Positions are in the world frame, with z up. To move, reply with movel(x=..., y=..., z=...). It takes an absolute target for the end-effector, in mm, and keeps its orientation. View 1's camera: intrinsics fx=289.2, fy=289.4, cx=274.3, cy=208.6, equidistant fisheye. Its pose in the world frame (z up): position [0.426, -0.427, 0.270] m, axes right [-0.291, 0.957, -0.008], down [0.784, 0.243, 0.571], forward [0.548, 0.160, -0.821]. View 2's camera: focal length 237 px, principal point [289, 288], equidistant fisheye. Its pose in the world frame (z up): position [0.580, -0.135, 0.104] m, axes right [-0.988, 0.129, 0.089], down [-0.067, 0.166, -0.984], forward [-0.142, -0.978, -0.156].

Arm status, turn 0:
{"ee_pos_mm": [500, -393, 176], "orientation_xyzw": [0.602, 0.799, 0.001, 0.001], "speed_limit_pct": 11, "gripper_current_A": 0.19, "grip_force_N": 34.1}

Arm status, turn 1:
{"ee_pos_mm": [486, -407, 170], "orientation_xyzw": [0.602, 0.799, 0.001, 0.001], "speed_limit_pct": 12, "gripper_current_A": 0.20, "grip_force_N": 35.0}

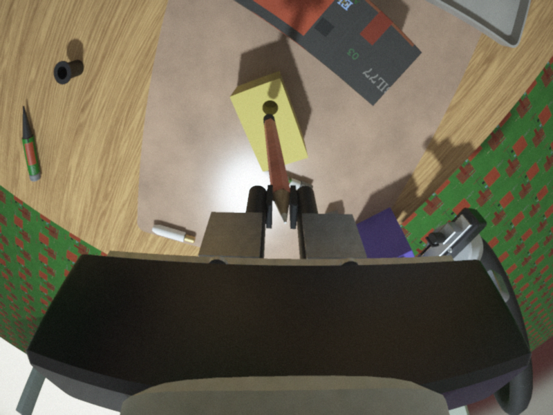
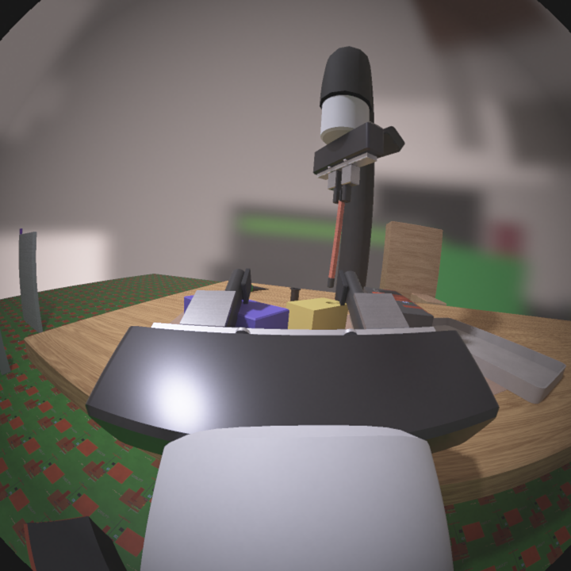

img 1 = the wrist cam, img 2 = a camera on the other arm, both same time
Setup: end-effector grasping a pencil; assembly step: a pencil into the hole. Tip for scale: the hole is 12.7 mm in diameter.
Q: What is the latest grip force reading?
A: 35.0 N
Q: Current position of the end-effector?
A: [486, -407, 170]
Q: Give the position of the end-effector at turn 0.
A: [500, -393, 176]
